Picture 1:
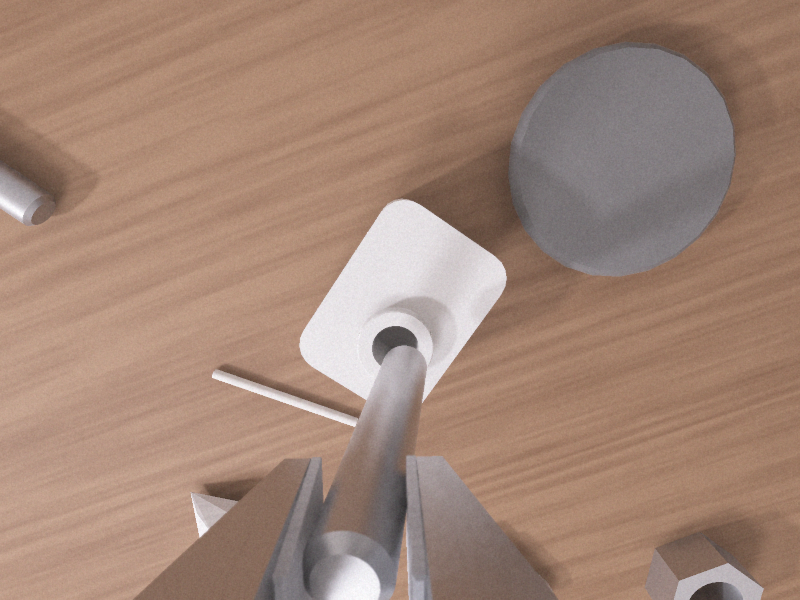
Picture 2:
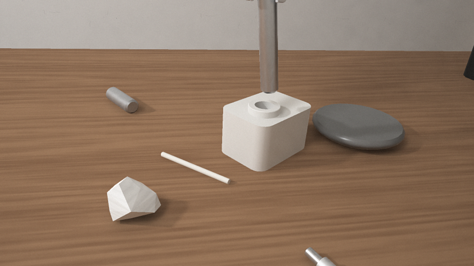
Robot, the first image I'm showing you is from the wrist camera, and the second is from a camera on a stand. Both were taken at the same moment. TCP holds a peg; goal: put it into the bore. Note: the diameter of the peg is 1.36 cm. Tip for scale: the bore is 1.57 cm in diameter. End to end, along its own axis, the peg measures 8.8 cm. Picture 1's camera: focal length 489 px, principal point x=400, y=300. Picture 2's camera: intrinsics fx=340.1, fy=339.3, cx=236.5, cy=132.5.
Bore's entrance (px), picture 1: x=395, y=348
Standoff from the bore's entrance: 12 mm
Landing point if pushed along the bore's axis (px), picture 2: x=268, y=106
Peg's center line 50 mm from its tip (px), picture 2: x=267, y=24
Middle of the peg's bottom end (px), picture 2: x=269, y=91
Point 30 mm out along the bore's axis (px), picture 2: x=268, y=68
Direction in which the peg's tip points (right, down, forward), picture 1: [0.10, -0.21, 0.97]
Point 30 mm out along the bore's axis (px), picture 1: x=396, y=382
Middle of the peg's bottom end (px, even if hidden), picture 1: x=405, y=364
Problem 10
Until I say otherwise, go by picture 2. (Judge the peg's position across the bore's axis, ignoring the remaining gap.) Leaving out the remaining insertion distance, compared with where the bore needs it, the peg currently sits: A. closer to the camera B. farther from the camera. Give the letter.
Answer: A
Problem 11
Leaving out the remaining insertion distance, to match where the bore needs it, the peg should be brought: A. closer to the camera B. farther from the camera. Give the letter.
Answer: B
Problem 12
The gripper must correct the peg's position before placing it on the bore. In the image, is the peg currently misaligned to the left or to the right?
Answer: To the right
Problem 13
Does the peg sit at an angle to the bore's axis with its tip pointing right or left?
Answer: Right
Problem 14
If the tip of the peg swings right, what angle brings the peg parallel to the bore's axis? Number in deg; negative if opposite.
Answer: -7
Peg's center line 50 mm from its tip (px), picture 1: x=383, y=444
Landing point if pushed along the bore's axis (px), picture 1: x=404, y=352
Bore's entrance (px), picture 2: x=264, y=105
